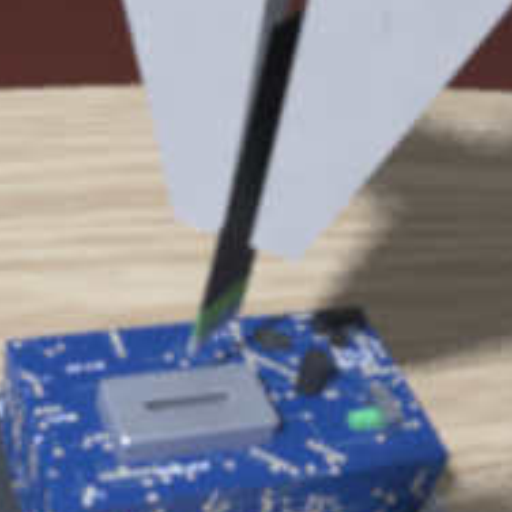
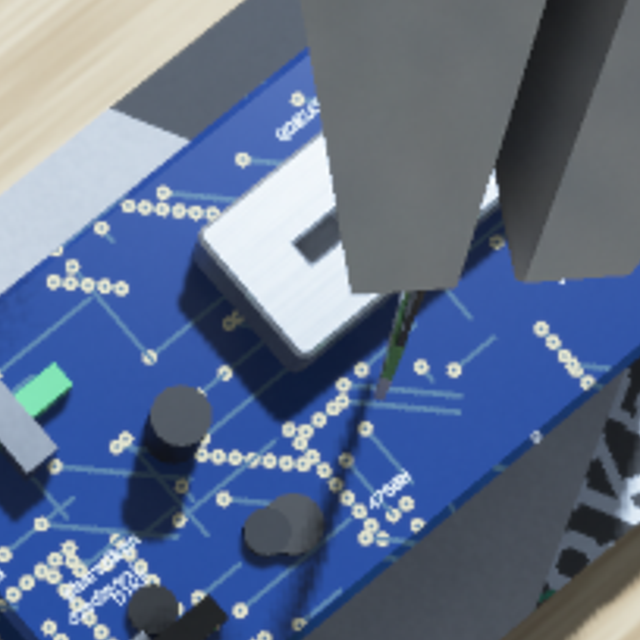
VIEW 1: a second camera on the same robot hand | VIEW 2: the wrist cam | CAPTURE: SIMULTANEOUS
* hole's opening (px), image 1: (190, 399)
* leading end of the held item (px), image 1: (214, 331)
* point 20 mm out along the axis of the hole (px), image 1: (215, 299)
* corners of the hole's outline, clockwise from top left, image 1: (144, 399), (230, 389), (235, 399), (148, 409)
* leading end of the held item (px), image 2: (398, 323)
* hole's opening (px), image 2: (370, 198)
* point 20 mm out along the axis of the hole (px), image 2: (426, 104)
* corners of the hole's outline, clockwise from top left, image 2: (294, 243), (429, 133), (446, 153), (311, 263)
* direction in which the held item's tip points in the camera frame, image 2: [0.00, 0.23, 0.97]
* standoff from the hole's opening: 5 mm
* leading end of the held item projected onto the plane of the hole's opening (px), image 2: (386, 339)
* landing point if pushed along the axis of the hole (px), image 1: (209, 353)
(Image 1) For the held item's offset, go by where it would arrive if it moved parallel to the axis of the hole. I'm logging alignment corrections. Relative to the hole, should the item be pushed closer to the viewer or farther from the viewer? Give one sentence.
It should be pushed closer to the viewer.
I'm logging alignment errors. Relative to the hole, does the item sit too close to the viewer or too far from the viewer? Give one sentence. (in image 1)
It sits too far from the viewer.
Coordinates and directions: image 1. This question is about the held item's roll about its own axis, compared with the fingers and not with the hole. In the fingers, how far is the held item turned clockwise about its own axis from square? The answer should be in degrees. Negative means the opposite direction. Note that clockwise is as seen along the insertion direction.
20.4
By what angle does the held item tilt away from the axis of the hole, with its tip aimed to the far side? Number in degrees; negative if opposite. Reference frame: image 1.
8.8
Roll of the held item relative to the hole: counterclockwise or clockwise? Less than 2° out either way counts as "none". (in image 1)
counterclockwise
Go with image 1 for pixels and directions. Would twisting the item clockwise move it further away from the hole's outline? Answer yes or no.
No
